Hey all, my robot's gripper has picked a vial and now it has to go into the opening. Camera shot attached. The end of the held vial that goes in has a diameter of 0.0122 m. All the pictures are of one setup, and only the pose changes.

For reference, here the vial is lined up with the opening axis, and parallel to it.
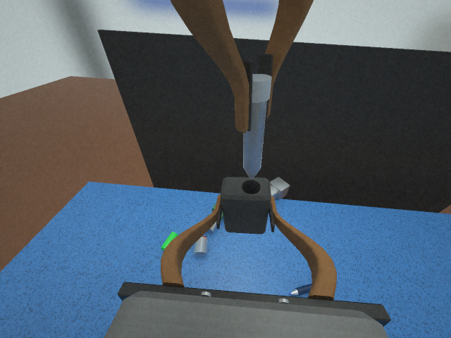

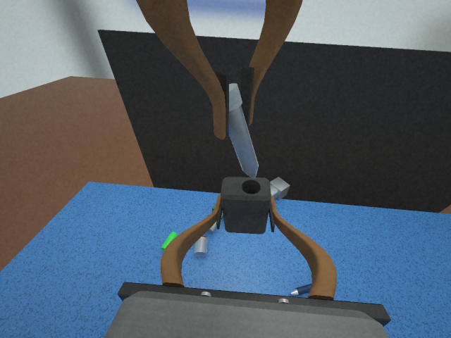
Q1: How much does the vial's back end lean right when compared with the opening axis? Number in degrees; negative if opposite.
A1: -16
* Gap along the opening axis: 6.5 mm

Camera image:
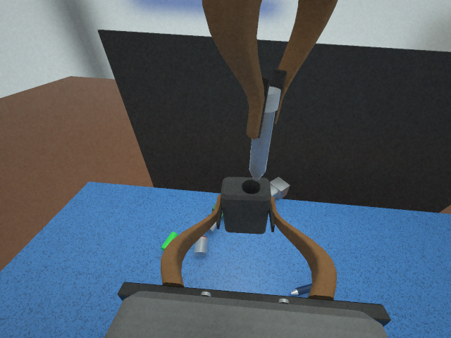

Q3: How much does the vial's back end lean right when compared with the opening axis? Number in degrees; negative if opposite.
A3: 2

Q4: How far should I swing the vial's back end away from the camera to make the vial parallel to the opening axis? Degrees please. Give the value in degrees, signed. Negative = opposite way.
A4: -1
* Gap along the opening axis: 2.2 mm

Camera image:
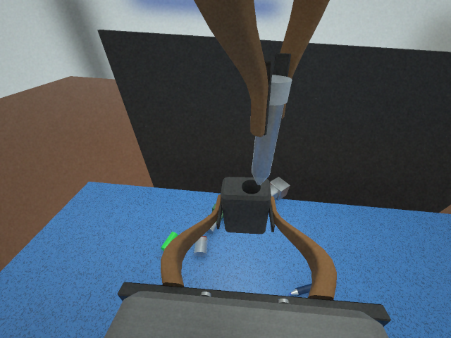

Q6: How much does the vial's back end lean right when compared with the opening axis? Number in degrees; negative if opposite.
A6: 3

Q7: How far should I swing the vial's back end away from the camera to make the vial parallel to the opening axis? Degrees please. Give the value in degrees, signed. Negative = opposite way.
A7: -1
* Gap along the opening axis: 10.5 mm

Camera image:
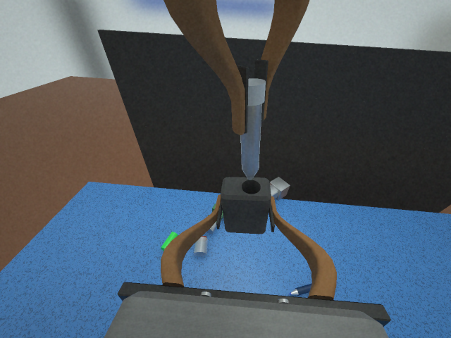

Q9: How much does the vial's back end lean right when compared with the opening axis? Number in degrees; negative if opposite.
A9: -1

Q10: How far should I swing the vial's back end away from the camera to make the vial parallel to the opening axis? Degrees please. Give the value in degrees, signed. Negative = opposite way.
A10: -1
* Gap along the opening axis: 7.3 mm
